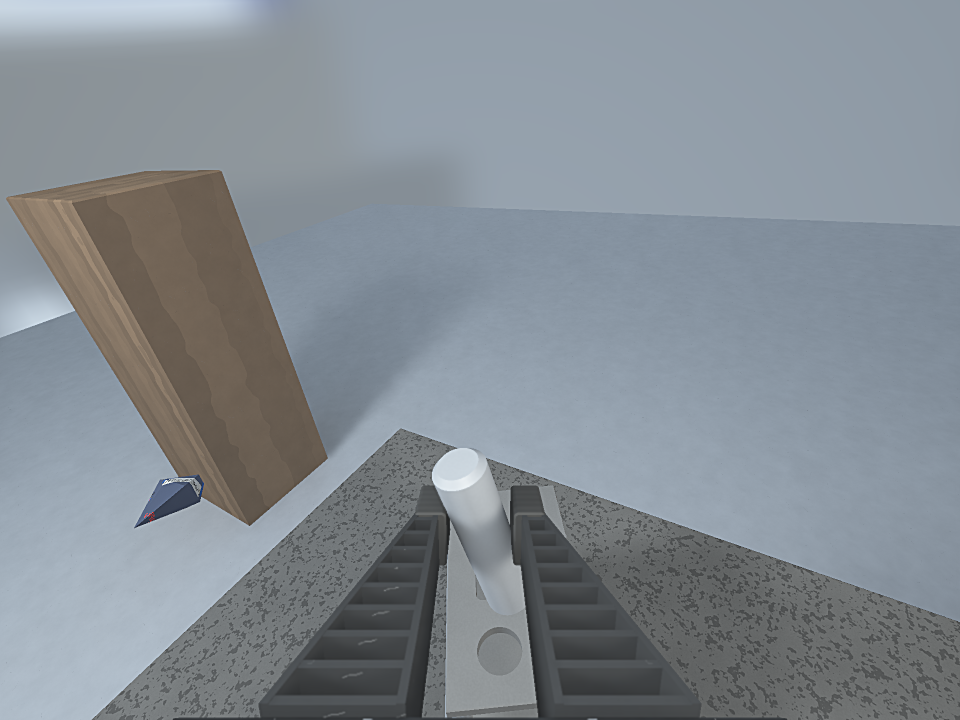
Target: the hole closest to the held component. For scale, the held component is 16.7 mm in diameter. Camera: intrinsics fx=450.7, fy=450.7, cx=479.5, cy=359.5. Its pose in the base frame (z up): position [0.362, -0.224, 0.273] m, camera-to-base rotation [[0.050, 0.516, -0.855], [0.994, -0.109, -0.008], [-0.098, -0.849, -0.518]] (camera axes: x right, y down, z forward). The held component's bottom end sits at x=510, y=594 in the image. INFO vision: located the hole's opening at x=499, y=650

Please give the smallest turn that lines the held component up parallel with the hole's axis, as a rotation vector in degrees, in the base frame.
[-10, 1, 0]

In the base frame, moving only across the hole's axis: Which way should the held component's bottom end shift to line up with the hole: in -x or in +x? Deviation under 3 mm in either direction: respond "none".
none

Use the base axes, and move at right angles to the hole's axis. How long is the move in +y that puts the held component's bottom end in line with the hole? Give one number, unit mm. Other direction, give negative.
-7

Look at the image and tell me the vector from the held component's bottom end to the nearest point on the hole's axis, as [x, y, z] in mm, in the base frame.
[2.3, -6.6, 0.0]

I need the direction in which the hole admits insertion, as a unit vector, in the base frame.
[0.00, 0.00, -1.00]

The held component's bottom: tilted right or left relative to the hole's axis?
right

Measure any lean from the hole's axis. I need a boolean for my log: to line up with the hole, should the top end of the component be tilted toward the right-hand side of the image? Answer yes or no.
yes

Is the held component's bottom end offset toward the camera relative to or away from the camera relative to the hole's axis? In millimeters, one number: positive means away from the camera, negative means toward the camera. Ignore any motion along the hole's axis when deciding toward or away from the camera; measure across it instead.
2

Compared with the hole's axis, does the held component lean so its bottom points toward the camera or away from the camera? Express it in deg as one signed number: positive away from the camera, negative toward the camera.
-0.8

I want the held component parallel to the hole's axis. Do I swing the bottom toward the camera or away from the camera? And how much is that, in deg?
away, 0.8°
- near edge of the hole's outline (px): x=502, y=675
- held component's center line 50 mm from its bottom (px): x=473, y=503
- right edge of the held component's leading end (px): x=527, y=590
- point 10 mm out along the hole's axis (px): x=497, y=636
